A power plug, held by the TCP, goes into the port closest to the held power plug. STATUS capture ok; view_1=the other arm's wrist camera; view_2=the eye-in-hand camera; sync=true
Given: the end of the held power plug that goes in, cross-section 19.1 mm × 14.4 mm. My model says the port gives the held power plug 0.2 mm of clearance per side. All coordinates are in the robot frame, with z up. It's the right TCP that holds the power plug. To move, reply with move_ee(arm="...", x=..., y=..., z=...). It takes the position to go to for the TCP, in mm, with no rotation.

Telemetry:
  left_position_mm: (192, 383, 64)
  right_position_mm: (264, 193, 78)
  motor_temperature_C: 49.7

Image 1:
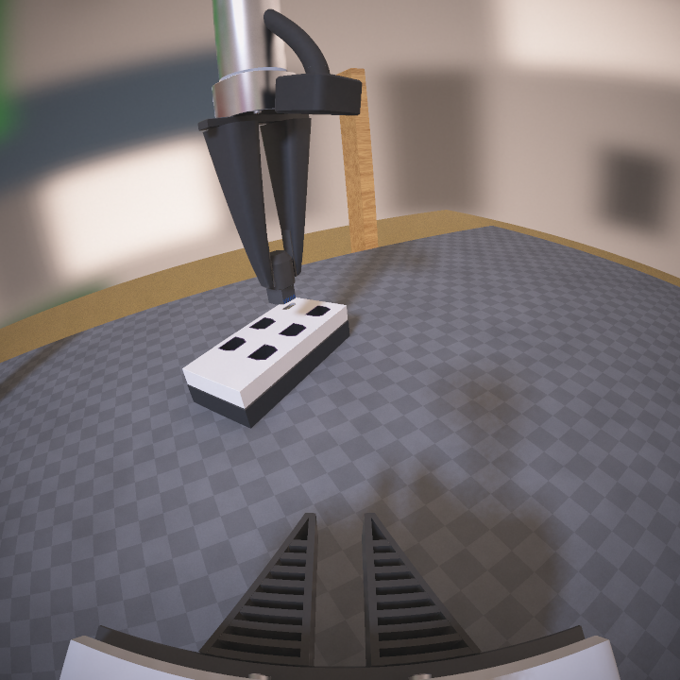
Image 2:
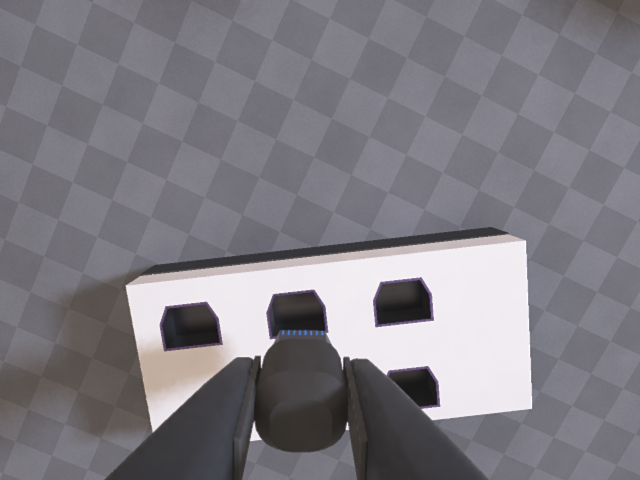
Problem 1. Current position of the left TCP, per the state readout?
(192, 383, 64)
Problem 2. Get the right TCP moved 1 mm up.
move_ee(arm="right", x=264, y=193, z=79)
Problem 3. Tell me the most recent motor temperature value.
49.7 C
